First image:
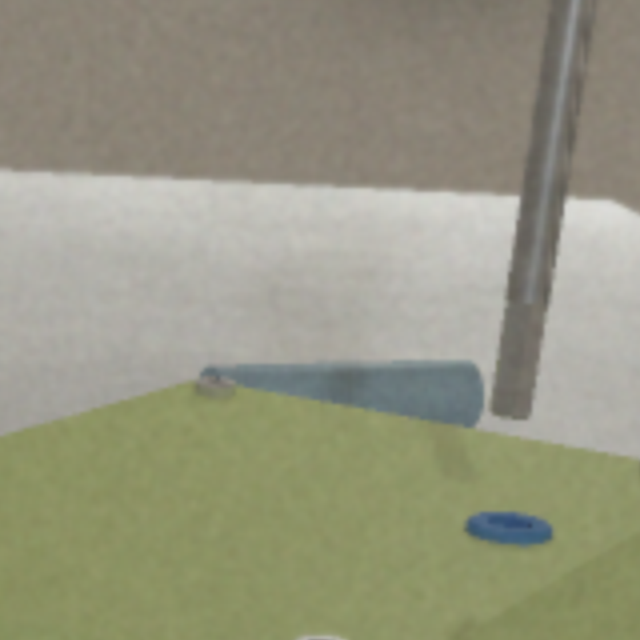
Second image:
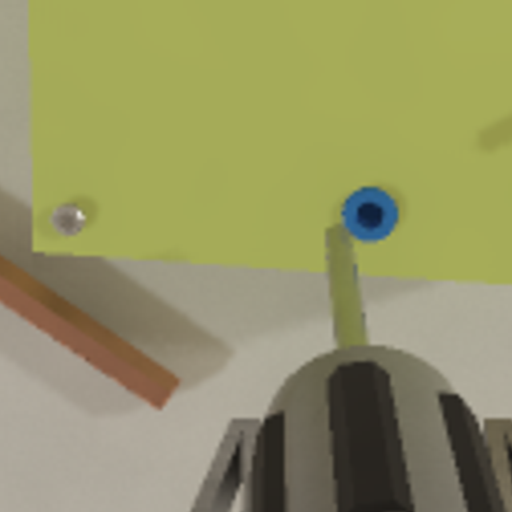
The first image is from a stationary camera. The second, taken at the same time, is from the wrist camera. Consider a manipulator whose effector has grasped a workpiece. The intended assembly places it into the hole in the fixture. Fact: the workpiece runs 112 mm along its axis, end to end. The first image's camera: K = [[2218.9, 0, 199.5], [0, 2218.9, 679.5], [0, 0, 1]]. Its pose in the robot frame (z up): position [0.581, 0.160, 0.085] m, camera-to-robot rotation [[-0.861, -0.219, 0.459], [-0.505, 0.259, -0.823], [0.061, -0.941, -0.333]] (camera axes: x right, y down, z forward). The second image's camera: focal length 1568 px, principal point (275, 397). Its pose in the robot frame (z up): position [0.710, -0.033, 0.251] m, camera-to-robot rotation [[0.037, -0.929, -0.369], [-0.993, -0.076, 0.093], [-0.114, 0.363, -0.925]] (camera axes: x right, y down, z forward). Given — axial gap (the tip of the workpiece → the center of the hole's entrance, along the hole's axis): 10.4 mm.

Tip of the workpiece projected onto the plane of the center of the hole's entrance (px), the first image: (496, 531)

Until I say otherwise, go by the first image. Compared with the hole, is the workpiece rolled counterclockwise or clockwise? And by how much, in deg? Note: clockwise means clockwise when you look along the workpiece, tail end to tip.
Can't tell exactly from this view: probably between 11 deg clockwise and 24 deg counterclockwise. I'd look again from closer, or from another side.
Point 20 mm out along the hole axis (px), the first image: (534, 302)
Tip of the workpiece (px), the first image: (509, 416)

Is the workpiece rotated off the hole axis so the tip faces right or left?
Left

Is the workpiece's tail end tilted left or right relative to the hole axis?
Right
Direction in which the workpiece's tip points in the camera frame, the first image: [-0.12, 0.96, 0.24]
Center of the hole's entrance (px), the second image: (369, 216)
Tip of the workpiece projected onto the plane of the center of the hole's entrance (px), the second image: (343, 216)
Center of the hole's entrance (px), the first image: (509, 522)
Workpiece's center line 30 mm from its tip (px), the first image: (563, 64)
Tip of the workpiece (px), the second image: (337, 235)

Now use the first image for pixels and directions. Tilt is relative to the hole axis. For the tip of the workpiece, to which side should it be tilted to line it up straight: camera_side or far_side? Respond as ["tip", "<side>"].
["tip", "far_side"]

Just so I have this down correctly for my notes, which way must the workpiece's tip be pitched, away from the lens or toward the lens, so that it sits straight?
Away

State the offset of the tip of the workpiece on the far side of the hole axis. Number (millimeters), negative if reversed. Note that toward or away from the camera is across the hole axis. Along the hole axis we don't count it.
-3.6

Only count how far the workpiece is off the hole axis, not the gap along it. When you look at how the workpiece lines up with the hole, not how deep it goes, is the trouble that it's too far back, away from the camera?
No
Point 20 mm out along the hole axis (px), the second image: (360, 255)
